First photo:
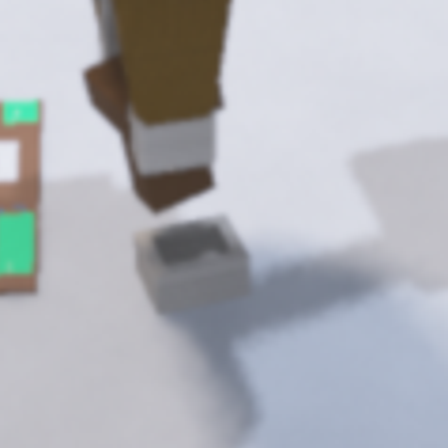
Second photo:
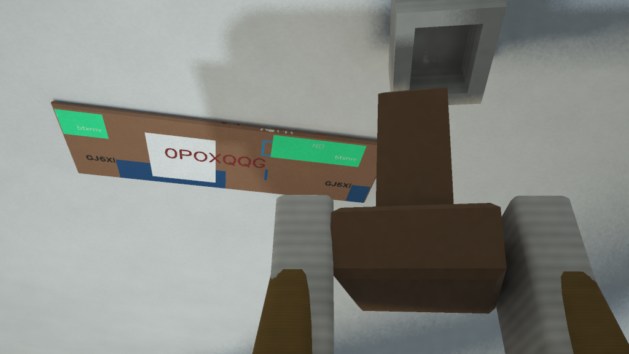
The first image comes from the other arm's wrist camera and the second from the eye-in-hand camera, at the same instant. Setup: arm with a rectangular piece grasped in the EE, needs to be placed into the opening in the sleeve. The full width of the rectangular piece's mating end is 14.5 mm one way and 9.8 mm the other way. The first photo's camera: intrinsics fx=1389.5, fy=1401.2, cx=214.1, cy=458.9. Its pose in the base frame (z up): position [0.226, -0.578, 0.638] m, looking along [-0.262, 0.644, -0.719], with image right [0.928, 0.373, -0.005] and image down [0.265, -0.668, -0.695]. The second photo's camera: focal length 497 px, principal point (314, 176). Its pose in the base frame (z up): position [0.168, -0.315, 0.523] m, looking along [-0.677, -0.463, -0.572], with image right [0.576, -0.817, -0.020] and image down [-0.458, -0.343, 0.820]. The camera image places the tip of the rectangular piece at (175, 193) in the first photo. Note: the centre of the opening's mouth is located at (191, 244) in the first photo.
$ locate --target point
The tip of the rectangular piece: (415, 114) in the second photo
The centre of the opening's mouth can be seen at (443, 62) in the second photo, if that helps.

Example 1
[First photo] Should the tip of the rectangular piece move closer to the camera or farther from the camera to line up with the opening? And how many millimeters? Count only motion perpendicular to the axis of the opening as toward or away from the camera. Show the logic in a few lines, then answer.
The first photo: tip at (175, 193), opening at (191, 244)
The second photo: tip at (415, 114), opening at (443, 62)
Let g be the gap along the axis, d the offset away from the first photo's camera, and s the offset to the right in the first photo
s ≈ -3.1 mm
In the first photo it looks 10.4 mm out along the axis: 0.8 g + 0.61 d = 10.4
In the second photo it looks 6.9 mm out along the axis: 0.69 g - 0.37 d - 0.62 s = 6.9
Solving: g = 9.6 mm, d = 4.5 mm
Final answer: closer, 4.5 mm
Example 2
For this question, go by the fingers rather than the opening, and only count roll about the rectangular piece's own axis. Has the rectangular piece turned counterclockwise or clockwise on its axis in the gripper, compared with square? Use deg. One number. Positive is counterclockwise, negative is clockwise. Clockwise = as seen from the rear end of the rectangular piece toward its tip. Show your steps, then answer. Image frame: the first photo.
Across its tip, its midline runs from (147, 205) to (203, 180)
Square in the fingers, that would run from (144, 202) to (206, 184)
So it's rolled about 13° counterclockwise
Final answer: +13
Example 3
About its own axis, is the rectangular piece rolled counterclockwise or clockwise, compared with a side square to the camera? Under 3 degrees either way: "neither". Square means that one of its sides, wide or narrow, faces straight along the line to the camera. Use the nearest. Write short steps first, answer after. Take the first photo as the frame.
Across its tip, its midline runs from (147, 205) to (203, 180)
Square to the camera, that would run from (144, 200) to (206, 186)
So it's rolled about 19° counterclockwise
Final answer: counterclockwise
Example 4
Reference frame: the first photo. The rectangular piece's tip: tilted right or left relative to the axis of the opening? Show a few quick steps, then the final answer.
Tip at (175, 193)
10 mm back along its center line: (166, 151)
If it were straight, that would be at (174, 151)
The difference has a component of 7.9 px left
At about 4.98 px/mm, that's 7.9 / 4.98 = 1.6 mm
Its rear end leans asin(1.6 / 10) = 9° that way, so its tip points right
Final answer: right
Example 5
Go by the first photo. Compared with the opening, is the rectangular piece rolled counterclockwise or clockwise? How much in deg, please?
counterclockwise, 9 degrees
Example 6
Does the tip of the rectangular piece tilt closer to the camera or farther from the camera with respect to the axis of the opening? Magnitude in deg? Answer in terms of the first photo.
closer, 1 degree
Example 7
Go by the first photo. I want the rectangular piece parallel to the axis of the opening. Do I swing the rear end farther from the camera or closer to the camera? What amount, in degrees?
closer, 1 degree
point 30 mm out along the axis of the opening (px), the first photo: (189, 118)
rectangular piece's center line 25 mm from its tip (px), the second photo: (418, 270)
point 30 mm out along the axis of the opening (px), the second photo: (472, 221)
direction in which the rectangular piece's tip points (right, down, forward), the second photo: [0.07, -0.90, 0.44]
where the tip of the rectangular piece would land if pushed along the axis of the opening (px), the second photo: (410, 71)
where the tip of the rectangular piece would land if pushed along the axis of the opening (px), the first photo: (176, 231)
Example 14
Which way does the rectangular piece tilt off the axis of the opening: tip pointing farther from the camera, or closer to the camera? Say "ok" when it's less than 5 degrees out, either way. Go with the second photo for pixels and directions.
closer
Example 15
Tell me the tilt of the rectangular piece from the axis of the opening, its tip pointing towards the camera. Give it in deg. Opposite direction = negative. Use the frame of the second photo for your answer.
+7
